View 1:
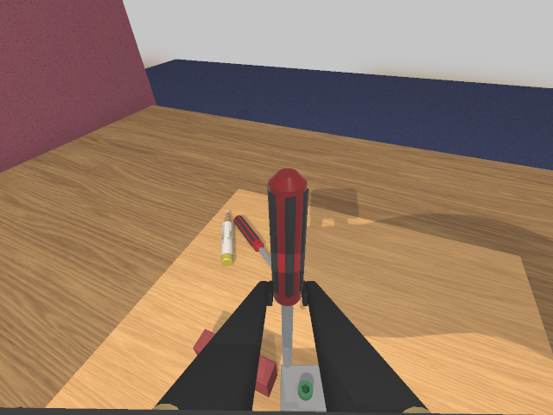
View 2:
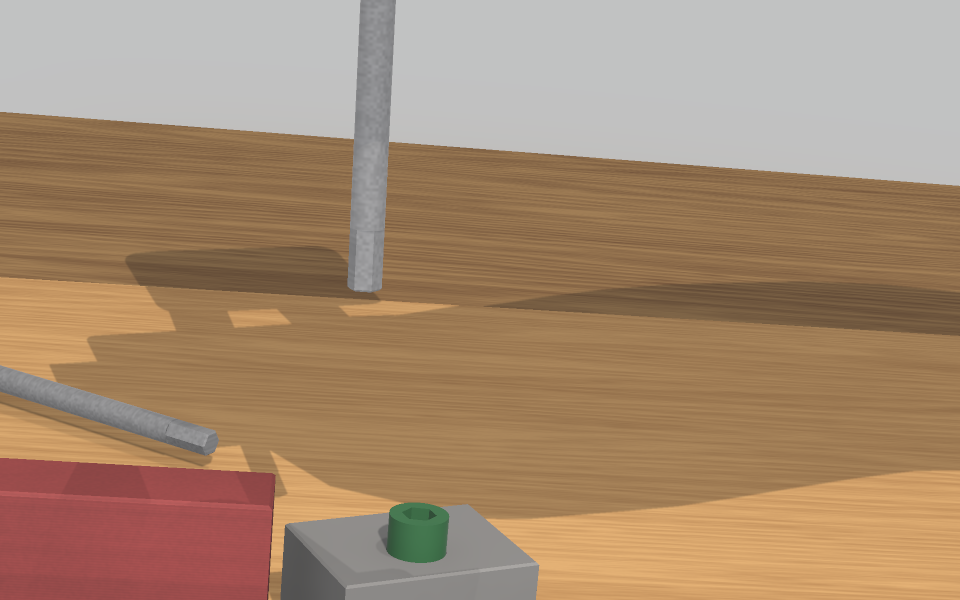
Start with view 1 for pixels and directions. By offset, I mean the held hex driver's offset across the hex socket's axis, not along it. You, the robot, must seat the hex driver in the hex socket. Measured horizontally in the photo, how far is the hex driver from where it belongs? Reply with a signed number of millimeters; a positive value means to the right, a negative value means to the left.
-12.3 mm
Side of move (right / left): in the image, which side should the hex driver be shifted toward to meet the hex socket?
Right
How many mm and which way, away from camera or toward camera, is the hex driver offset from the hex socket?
0.9 mm away from the camera.
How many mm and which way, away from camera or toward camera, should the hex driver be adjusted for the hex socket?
0.9 mm toward the camera.
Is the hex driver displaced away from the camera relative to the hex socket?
Yes
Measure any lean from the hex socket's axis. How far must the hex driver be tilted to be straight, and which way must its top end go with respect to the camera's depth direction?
4.7 degrees, top end toward the camera
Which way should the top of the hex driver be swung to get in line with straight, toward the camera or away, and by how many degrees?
Toward the camera, 4.7°
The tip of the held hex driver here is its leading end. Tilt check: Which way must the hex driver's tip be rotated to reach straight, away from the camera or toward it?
The tip must be rotated 4.7° away from the camera.
